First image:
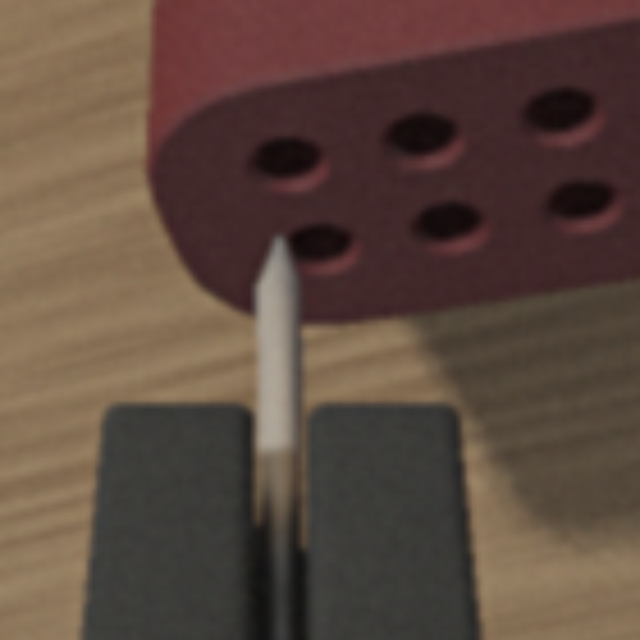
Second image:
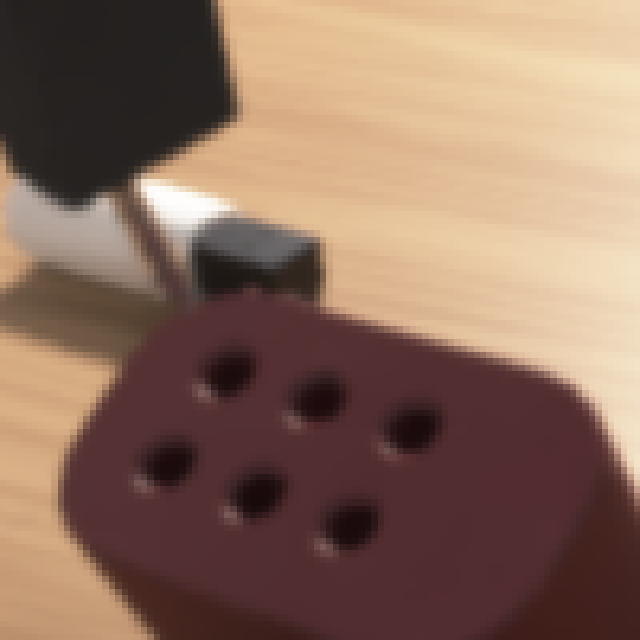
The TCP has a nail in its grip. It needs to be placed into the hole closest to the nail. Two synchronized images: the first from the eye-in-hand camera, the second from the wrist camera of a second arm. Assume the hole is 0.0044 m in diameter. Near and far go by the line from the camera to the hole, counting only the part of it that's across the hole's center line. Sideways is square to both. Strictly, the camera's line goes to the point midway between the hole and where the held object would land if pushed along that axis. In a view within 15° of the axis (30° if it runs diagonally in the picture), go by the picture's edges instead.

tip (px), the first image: (280, 239)
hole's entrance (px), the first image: (287, 165)
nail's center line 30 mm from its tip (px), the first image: (281, 629)
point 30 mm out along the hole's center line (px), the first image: (288, 551)
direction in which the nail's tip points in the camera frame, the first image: [0.00, -0.79, 0.61]
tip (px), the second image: (190, 311)
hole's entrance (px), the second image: (226, 371)
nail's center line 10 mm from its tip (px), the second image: (139, 219)
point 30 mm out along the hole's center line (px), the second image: (48, 103)
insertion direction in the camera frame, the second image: [0.32, 0.45, 0.83]
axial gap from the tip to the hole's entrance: 7 mm
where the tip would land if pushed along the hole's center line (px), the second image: (226, 365)
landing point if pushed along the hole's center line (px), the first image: (280, 161)

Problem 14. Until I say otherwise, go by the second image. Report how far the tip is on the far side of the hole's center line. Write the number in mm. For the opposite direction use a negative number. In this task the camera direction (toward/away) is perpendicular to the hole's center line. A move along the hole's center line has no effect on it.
1

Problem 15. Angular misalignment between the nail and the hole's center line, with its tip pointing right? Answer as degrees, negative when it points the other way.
-4
